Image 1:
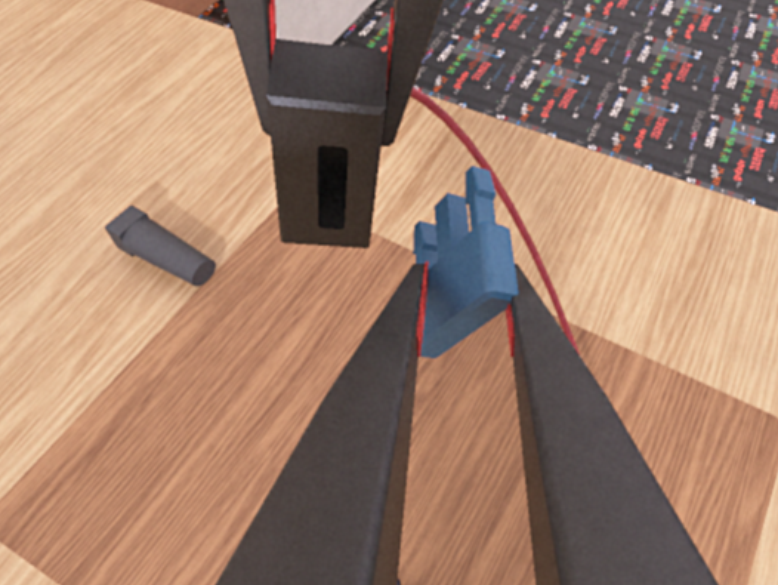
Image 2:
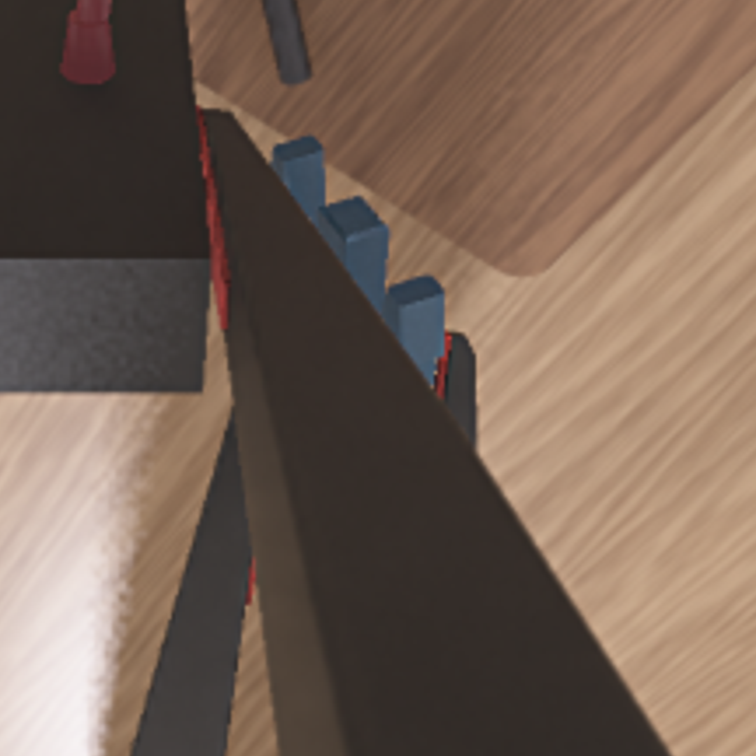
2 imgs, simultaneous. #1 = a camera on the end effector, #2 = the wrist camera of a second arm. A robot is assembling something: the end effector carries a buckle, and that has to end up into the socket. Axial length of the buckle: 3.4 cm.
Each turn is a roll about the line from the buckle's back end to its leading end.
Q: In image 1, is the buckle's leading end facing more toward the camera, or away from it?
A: Away
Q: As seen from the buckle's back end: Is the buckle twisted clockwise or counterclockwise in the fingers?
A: Clockwise
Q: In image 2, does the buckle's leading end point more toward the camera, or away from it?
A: Toward
